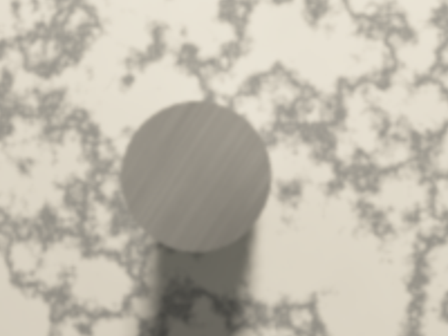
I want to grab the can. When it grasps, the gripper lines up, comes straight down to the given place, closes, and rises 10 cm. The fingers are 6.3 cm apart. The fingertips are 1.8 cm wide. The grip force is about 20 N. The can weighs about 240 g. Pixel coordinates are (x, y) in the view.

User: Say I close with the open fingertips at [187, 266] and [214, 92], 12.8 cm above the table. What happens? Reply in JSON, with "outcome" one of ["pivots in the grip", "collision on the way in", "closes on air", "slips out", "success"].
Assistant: {"outcome": "success"}
